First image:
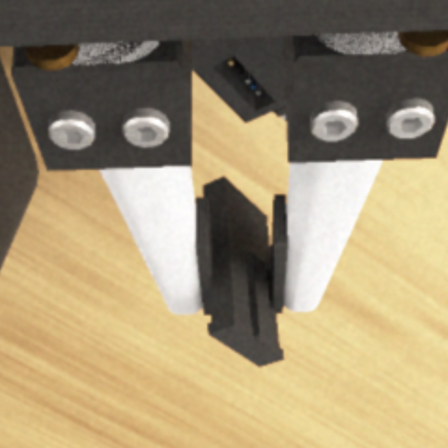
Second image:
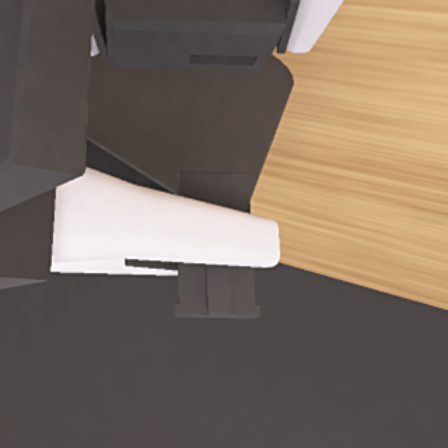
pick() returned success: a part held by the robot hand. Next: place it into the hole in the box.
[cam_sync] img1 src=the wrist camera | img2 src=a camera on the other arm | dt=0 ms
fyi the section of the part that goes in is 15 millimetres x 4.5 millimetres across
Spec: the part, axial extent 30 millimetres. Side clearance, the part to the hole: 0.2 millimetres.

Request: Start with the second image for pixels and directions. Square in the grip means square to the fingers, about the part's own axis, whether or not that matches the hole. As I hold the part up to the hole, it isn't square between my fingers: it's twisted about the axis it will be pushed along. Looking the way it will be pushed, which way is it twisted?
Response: Counterclockwise

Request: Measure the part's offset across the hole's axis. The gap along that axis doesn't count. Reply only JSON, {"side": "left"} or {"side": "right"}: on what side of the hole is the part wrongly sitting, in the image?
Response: {"side": "left"}

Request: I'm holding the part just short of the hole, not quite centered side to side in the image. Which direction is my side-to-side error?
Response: Leftward.

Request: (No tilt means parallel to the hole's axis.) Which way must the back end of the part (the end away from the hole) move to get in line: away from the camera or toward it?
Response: Away from the camera

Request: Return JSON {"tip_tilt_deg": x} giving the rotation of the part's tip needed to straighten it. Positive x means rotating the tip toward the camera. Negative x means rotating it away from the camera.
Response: {"tip_tilt_deg": 3.5}

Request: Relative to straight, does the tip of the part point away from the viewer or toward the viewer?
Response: away
